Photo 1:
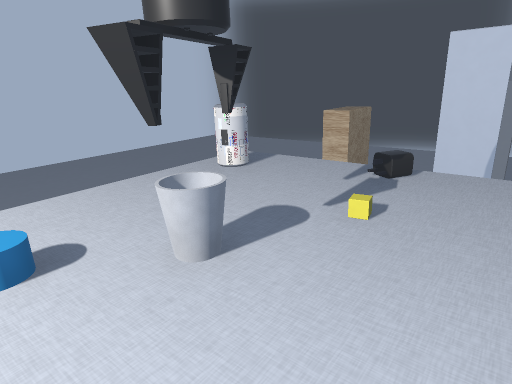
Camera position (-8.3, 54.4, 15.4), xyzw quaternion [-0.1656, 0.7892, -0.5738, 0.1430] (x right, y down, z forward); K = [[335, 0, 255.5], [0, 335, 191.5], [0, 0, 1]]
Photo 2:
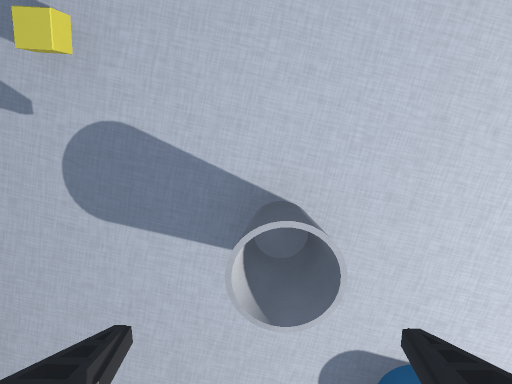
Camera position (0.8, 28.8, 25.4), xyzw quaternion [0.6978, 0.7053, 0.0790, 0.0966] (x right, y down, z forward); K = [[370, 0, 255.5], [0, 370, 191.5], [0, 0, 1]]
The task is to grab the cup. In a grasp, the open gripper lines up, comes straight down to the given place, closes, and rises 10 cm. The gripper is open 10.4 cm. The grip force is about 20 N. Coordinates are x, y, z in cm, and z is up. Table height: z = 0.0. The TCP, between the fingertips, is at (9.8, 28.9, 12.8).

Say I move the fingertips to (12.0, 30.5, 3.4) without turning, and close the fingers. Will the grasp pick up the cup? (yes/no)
yes

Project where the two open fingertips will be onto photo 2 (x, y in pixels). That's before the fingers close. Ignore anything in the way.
(210, 275) and (370, 276)

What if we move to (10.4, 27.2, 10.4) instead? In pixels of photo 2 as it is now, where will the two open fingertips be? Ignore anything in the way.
(115, 312) and (343, 315)

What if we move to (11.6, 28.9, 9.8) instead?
(157, 328) and (374, 330)
